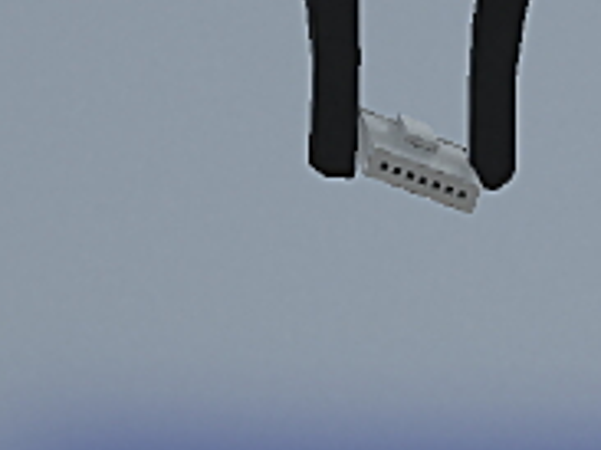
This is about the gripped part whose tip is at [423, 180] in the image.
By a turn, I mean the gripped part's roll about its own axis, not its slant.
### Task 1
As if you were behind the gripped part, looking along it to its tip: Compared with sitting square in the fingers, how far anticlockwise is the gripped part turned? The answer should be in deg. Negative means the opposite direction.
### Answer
+16

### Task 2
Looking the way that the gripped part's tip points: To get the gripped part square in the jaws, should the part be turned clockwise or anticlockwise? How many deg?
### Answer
16 degrees clockwise
